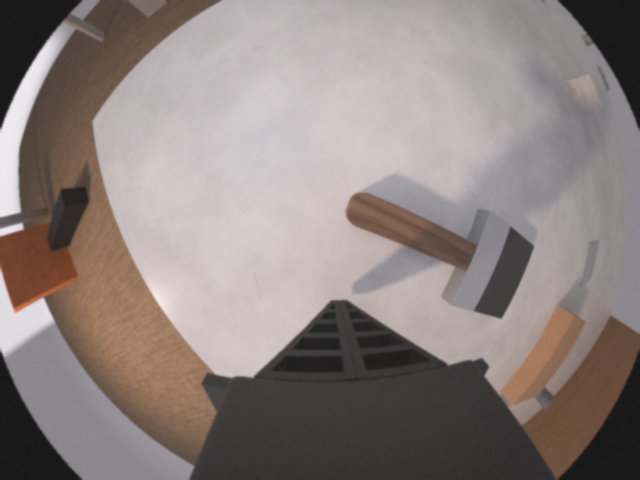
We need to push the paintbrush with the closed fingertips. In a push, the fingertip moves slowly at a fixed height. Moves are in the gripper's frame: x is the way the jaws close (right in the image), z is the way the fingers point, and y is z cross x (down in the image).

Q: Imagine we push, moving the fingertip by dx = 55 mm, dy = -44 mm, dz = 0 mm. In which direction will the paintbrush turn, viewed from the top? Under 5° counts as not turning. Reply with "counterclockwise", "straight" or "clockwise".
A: clockwise
